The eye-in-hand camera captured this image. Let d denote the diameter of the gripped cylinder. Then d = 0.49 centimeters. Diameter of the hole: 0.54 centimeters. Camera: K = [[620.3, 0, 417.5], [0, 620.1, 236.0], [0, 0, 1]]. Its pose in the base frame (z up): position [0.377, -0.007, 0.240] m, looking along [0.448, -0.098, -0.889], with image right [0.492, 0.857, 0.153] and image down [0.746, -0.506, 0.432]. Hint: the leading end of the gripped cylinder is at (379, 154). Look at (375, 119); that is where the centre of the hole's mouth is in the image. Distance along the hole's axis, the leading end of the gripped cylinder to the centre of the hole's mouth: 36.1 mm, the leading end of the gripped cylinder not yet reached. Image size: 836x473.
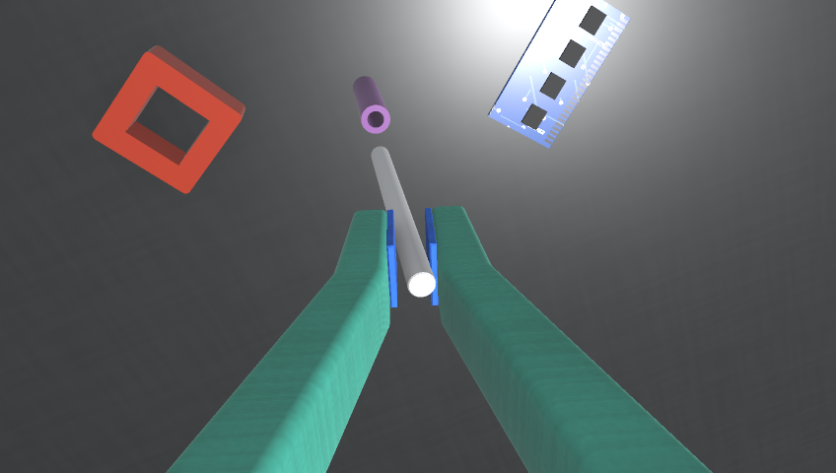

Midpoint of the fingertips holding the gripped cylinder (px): (410, 236)
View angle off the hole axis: 16°
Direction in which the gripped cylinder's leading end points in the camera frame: [-0.16, -0.43, 0.89]
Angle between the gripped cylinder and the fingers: 7°
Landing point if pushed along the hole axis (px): (368, 119)
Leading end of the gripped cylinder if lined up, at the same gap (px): (388, 155)
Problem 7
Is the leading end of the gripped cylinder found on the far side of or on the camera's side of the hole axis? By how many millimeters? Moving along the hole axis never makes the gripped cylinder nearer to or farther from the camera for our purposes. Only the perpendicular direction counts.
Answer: Camera's side, 0.8 mm
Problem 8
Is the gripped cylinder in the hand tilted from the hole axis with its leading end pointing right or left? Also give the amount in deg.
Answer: 0°
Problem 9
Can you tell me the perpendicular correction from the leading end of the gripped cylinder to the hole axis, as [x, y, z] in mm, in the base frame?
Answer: [1.2, 1.8, 0.0]
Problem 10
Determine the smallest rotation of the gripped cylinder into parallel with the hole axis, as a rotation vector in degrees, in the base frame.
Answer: [0, 0, 0]
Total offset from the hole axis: 2.2 mm
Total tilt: 0°
